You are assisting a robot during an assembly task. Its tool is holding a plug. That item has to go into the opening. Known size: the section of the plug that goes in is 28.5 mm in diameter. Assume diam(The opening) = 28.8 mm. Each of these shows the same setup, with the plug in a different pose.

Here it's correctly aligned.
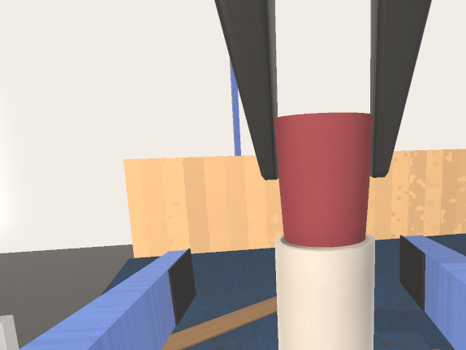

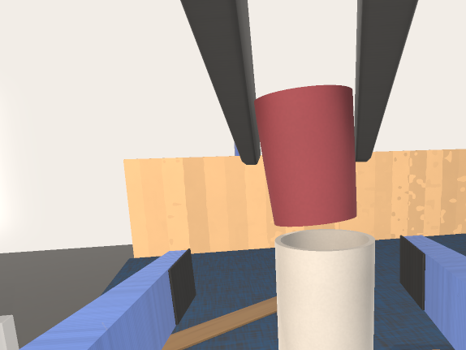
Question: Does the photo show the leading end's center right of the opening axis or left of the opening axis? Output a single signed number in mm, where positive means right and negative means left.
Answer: -2.9
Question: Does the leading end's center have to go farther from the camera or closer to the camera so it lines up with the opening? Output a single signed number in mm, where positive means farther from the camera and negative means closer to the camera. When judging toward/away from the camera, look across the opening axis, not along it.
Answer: 1.7
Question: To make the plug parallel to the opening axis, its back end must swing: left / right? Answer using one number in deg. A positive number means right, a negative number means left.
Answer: 5
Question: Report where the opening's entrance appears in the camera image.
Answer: [324, 238]

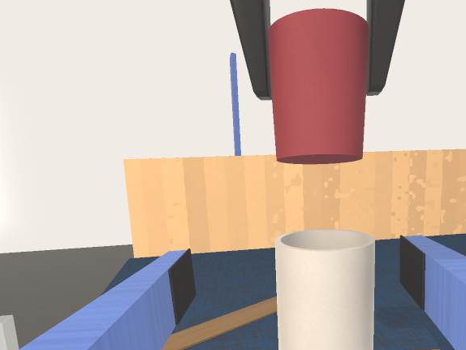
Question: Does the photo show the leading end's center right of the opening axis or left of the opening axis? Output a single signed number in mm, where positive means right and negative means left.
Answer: -1.4
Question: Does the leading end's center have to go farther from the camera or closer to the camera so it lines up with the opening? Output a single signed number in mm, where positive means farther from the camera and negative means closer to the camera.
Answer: 2.0
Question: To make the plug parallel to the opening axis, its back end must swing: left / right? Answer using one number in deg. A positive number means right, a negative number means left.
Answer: 0
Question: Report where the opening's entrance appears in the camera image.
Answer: [324, 238]

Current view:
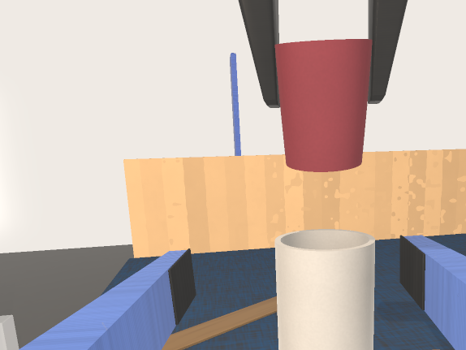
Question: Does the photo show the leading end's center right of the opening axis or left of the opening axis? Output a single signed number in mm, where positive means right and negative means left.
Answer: 0.0
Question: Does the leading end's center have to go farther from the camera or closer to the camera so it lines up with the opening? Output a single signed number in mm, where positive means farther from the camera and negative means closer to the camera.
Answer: -14.2
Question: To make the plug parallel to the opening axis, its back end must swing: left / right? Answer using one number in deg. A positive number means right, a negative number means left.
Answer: 0
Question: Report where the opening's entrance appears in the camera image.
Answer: [324, 238]

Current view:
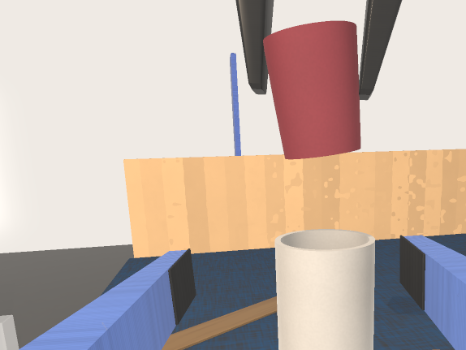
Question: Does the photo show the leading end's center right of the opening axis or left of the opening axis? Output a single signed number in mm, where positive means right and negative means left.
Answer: -0.4
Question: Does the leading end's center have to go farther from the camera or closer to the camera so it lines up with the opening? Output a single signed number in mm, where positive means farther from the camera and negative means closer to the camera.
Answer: -13.6
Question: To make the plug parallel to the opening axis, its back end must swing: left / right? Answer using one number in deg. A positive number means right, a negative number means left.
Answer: 6
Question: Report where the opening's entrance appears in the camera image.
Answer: [324, 238]
